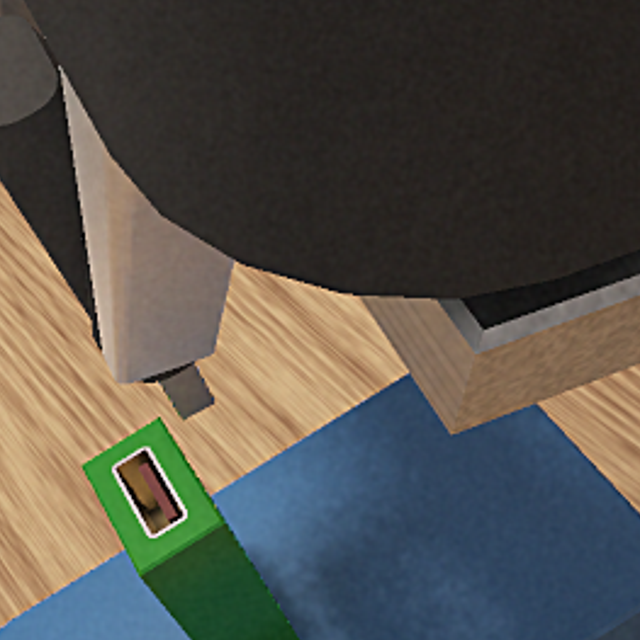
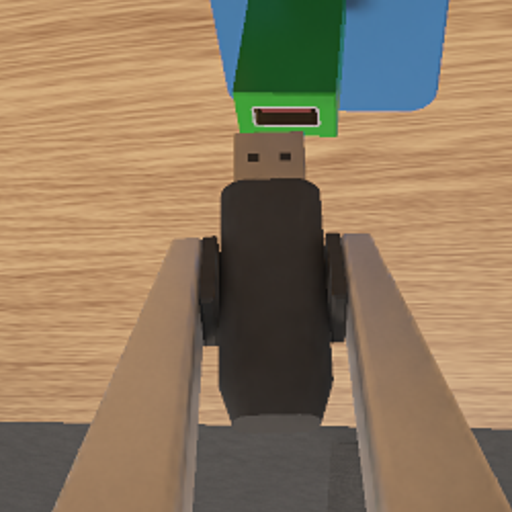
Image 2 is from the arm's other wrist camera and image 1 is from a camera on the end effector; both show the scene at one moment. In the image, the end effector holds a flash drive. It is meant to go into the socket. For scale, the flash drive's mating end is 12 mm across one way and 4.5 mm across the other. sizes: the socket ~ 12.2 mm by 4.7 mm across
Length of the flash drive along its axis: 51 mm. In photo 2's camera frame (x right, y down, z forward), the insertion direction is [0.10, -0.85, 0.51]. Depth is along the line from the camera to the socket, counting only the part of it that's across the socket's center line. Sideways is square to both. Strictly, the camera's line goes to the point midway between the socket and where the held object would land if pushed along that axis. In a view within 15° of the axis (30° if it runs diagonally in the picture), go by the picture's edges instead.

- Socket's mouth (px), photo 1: (149, 491)
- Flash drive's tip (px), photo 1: (179, 374)
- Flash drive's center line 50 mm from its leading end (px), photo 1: (10, 80)
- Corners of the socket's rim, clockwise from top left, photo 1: (114, 468), (145, 449), (185, 515), (152, 536)
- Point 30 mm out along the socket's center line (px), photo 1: (51, 354)
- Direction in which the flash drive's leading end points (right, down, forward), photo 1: [0.26, 0.47, 0.84]
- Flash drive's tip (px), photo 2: (268, 139)
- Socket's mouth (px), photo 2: (285, 116)
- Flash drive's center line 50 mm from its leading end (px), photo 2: (276, 414)
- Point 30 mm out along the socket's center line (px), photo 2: (270, 245)
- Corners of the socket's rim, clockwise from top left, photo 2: (253, 107), (316, 108), (317, 125), (256, 124)
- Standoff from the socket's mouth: 15.3 mm
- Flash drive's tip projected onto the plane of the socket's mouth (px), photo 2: (277, 76)
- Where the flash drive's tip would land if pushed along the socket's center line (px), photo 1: (219, 442)

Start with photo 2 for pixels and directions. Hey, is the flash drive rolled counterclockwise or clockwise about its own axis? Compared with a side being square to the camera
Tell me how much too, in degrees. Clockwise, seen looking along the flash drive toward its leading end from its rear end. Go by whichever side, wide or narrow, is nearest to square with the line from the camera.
0 degrees

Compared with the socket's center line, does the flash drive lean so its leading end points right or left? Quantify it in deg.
Left, 7 degrees

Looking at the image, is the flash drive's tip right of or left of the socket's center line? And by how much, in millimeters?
Left, 2.6 mm

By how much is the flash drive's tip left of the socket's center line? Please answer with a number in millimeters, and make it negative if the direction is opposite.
2.6

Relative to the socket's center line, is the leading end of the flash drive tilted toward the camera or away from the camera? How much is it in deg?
Away, 1 degree

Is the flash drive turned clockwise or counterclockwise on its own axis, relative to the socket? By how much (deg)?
Clockwise, 4 degrees

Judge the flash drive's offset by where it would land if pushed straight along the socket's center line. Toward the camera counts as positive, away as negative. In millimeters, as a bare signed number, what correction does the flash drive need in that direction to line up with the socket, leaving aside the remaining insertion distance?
-10.6

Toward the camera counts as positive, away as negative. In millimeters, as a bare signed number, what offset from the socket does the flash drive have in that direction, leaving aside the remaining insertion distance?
10.6
